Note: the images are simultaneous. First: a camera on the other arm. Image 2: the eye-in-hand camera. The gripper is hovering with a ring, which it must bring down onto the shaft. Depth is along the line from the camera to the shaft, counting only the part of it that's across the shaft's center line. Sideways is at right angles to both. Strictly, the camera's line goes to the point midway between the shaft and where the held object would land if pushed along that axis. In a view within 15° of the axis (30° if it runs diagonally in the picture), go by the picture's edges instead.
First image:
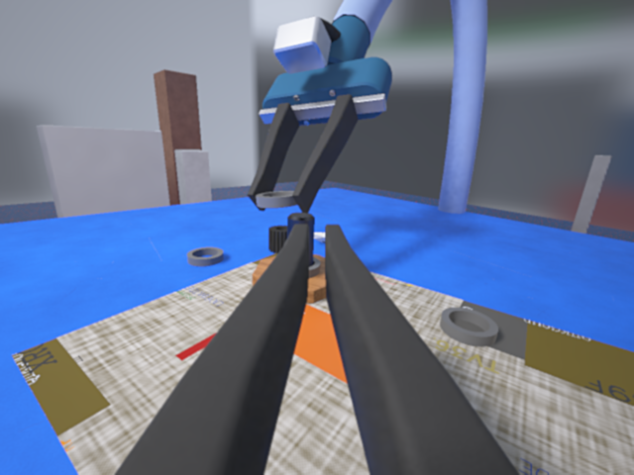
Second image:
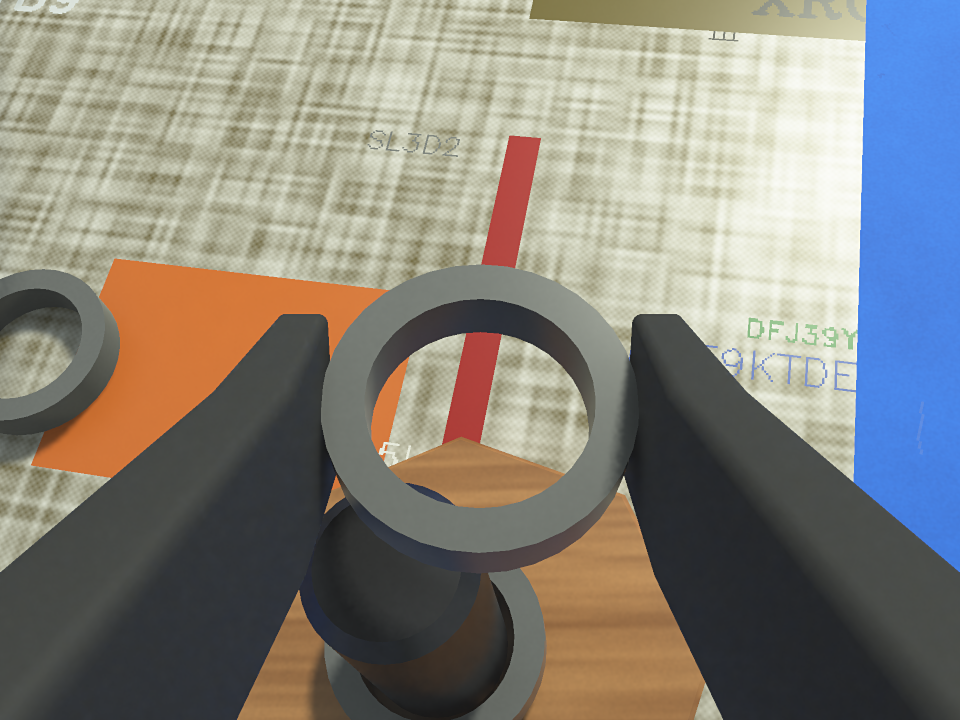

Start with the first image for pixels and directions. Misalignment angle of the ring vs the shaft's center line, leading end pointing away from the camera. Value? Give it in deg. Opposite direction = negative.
-2
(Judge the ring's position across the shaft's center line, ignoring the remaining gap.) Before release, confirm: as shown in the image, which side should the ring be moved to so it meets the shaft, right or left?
Right
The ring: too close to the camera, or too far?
Too close
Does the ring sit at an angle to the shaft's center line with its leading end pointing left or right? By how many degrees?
Right, 5 deg
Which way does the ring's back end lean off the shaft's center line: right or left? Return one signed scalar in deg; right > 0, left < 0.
-5
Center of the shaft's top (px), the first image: x=301, y=214
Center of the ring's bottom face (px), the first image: x=279, y=204
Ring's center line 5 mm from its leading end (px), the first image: x=279, y=197
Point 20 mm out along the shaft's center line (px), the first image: x=301, y=188
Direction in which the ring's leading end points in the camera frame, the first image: [0.05, 0.96, 0.28]
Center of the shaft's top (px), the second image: x=386, y=564
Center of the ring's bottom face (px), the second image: x=480, y=427
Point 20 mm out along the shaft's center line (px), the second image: x=348, y=507
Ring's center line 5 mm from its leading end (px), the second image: x=480, y=407
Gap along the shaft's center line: 9 mm
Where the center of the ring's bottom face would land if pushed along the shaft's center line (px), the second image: x=487, y=457
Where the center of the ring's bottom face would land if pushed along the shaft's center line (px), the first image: x=279, y=215
